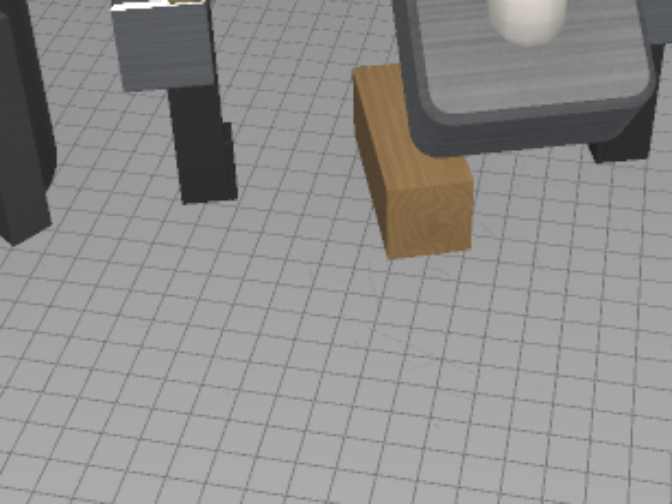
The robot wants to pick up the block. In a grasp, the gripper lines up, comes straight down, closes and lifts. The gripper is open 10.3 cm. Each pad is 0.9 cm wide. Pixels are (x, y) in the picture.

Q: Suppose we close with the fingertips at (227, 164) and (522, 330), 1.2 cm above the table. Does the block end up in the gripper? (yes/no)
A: no
